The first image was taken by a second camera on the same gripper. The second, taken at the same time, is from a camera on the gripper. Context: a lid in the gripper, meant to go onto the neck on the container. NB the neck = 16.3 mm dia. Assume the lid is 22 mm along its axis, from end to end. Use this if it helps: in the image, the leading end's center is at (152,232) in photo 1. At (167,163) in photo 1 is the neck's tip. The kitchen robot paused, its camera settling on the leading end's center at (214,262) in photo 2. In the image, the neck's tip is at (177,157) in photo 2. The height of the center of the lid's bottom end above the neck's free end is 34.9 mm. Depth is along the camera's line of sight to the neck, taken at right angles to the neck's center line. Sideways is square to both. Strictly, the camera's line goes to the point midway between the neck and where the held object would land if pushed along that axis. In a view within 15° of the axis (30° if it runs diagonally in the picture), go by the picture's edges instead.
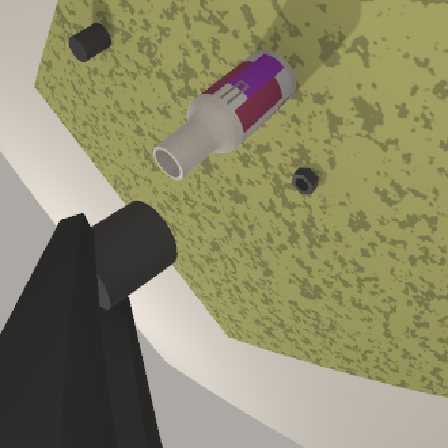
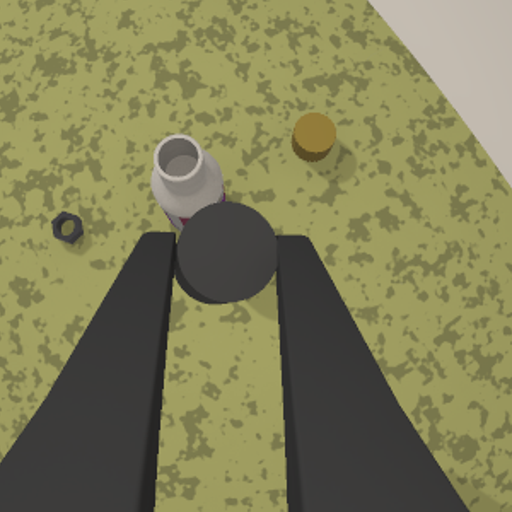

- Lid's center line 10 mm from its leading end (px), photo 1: (124,251)
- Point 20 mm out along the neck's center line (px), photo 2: (169,135)
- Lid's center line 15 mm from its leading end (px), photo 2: (223,255)
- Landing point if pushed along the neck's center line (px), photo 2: (220,275)
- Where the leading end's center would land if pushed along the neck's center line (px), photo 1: (233,159)
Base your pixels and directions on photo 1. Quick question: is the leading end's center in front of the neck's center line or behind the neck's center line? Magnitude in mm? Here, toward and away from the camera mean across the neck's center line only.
38.1 mm in front
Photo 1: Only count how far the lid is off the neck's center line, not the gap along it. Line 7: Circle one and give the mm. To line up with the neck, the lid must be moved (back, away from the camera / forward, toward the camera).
Back, away from the camera, 38.1 mm
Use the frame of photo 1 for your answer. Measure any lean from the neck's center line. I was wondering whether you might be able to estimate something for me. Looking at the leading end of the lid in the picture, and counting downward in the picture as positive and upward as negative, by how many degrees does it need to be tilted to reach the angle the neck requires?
-7°
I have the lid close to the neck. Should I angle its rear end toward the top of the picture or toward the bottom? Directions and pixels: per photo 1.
Bottom
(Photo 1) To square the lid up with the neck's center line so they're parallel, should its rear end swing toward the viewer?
No
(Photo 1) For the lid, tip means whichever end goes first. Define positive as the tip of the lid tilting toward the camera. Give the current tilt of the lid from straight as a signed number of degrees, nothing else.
-7
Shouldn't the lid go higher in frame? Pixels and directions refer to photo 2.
Yes
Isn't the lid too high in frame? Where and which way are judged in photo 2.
No
